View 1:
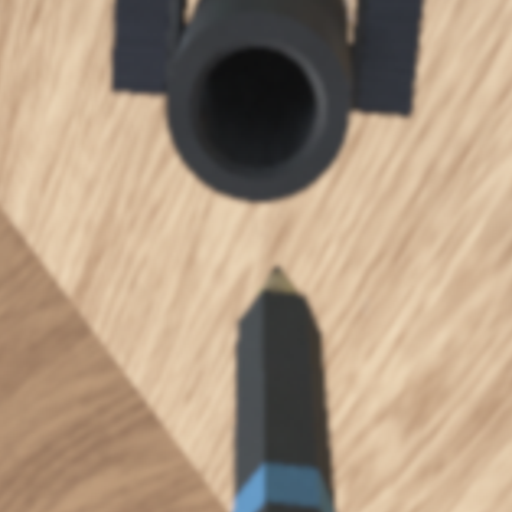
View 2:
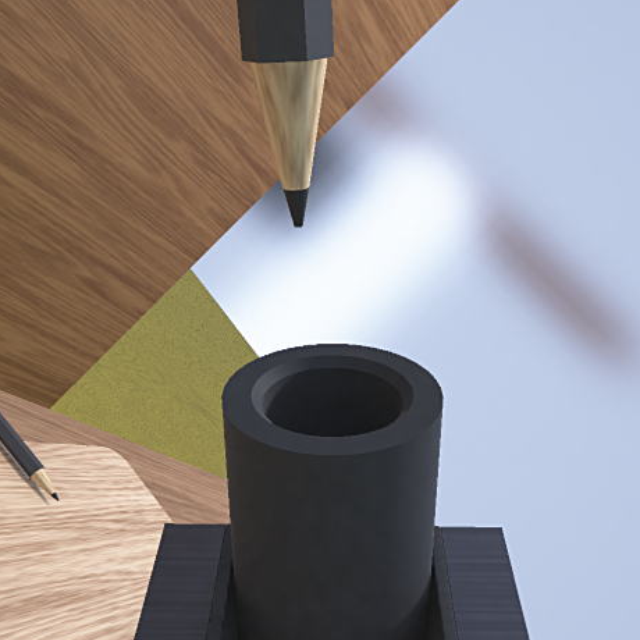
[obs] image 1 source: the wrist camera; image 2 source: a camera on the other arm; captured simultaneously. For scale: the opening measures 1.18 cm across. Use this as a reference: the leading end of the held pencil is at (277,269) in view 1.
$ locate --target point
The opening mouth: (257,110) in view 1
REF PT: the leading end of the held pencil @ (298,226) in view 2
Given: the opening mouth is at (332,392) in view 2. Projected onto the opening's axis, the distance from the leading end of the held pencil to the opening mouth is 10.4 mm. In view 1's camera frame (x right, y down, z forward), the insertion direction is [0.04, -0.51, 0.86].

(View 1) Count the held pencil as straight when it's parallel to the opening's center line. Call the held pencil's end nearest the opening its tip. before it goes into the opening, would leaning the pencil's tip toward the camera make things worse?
yes
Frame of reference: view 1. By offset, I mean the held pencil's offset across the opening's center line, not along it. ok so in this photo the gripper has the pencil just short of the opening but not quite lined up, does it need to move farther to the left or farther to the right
farther to the left
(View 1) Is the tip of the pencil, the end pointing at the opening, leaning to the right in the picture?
No
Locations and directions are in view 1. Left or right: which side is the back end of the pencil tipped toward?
Right
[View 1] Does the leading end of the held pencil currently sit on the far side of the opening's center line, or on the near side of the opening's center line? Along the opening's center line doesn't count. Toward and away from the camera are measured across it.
Far side
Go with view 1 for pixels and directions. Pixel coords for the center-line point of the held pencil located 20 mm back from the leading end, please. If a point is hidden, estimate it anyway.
(279,350)
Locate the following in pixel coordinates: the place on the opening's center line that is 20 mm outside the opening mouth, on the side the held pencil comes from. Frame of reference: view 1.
(248,165)
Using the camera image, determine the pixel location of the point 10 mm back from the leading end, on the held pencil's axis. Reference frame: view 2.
(291,114)
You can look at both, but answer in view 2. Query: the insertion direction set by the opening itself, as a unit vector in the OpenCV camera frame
[0.00, 0.90, 0.43]
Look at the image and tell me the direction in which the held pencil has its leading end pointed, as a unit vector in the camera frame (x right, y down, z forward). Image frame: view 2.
[0.05, 0.91, 0.40]
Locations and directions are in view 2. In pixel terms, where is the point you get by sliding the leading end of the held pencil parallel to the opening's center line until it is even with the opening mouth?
(300,328)
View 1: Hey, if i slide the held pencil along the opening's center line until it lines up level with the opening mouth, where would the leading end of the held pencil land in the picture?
(280,236)
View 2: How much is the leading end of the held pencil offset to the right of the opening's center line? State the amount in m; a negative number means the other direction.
-0.0028
